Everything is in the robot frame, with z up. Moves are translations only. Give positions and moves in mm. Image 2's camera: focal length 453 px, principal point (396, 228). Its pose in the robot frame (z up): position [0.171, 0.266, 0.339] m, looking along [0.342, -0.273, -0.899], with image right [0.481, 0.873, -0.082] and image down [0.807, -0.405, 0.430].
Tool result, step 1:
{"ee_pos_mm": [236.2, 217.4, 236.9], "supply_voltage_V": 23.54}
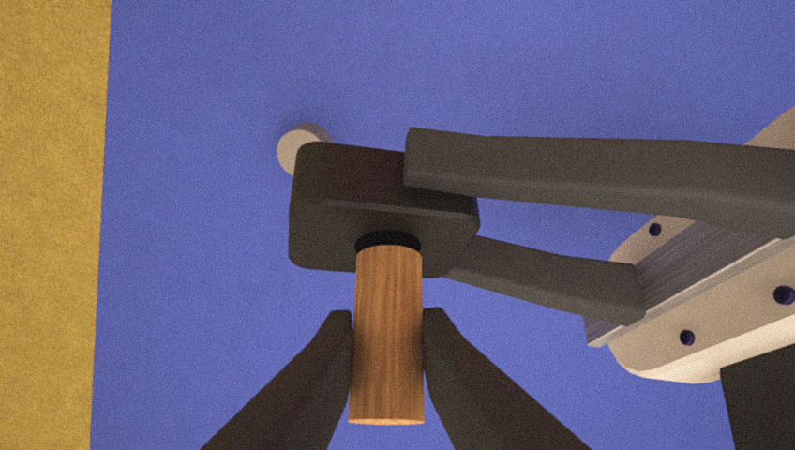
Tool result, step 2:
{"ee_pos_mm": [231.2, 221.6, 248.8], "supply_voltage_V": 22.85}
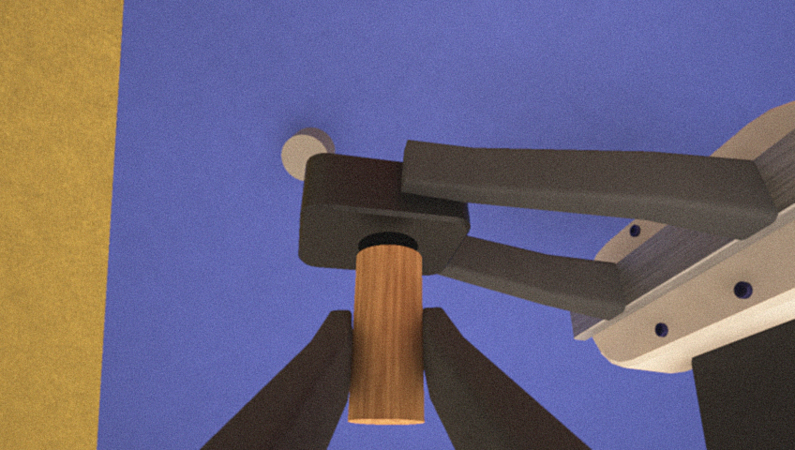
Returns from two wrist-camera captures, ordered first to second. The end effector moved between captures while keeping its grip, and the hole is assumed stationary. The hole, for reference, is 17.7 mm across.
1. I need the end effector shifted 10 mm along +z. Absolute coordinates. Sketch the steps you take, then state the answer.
Now at [231.2, 221.6, 248.8]
Move by [0.0, 0.0, 10.0]
x: 231.2 + 0.0 = 231.2
y: 221.6 + 0.0 = 221.6
z: 248.8 + 10.0 = 258.8
Answer: [231.2, 221.6, 258.8]

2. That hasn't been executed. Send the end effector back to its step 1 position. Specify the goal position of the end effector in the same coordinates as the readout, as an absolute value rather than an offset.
[236.2, 217.4, 236.9]
